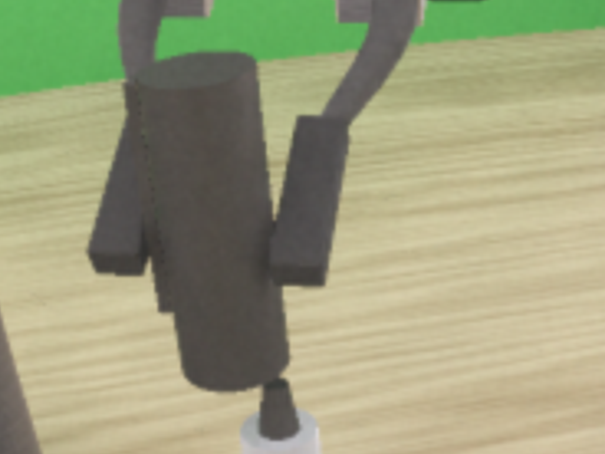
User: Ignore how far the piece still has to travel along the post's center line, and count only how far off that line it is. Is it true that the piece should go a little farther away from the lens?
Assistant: No
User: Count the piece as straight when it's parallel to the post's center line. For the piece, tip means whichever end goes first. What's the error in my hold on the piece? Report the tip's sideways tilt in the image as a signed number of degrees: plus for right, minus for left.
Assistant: 3°
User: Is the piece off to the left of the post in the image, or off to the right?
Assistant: It's off to the left.
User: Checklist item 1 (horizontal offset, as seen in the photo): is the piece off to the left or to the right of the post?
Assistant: Left
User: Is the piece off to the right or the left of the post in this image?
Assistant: The left
